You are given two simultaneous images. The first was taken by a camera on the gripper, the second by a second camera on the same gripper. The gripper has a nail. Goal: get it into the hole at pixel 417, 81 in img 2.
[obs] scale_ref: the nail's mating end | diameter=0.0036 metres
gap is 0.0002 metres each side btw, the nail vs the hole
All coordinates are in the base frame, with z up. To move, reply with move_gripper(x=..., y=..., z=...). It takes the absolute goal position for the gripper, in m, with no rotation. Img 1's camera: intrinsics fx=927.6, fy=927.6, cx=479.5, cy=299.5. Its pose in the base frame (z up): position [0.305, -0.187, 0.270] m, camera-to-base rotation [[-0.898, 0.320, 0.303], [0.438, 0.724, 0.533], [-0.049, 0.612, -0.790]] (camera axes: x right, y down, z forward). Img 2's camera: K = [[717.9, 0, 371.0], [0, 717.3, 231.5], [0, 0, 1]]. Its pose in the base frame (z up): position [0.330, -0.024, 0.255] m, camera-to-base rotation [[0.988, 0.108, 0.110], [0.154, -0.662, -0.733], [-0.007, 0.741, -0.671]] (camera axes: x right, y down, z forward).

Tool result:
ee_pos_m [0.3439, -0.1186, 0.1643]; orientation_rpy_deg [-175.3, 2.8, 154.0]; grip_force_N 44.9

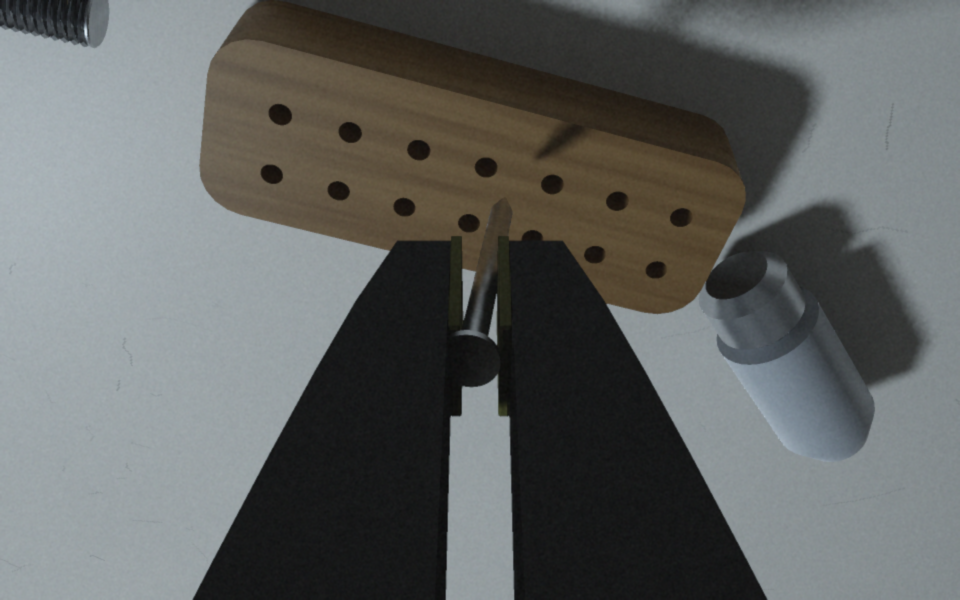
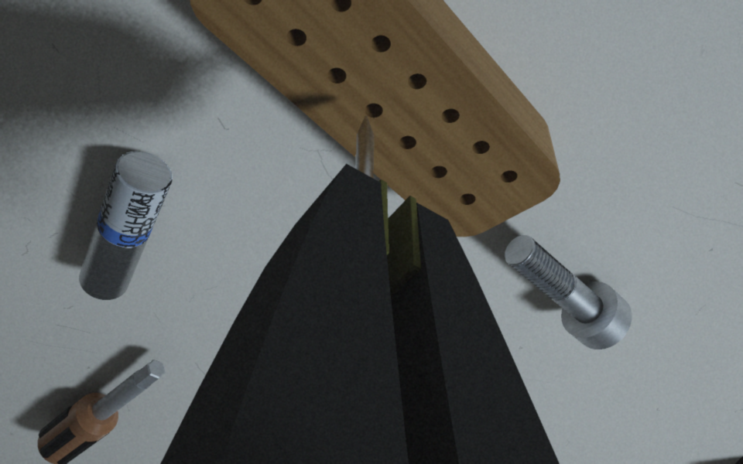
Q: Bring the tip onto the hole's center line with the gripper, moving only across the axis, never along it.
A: move_gripper(x=0.3537, y=-0.1130, z=0.1643)
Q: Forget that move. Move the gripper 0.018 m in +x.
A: move_gripper(x=0.3619, y=-0.1186, z=0.1643)
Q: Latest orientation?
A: [-175.3, 2.8, 154.0]
